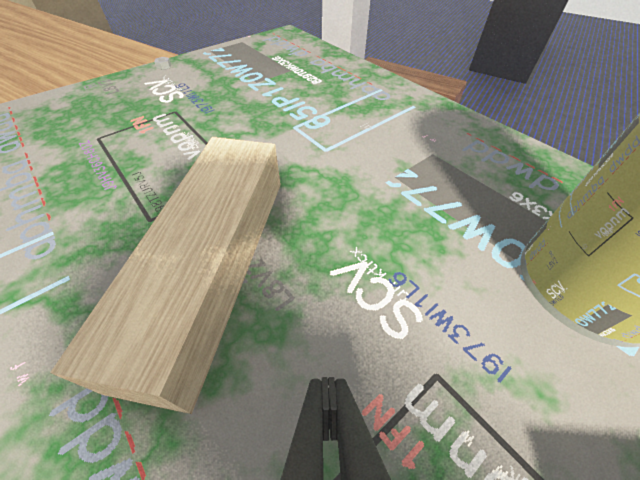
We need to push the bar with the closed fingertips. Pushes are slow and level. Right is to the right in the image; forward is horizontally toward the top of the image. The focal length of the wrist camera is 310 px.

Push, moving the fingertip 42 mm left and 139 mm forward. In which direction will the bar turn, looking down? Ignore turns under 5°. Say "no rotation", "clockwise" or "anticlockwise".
anticlockwise

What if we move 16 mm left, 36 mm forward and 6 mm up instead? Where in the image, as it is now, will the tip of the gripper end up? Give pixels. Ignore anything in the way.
(289, 297)

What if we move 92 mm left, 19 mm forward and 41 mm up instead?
(37, 293)

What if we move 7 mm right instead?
(345, 390)

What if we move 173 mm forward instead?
(324, 132)

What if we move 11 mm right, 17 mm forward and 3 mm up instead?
(354, 343)

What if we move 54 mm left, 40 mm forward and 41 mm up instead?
(176, 239)
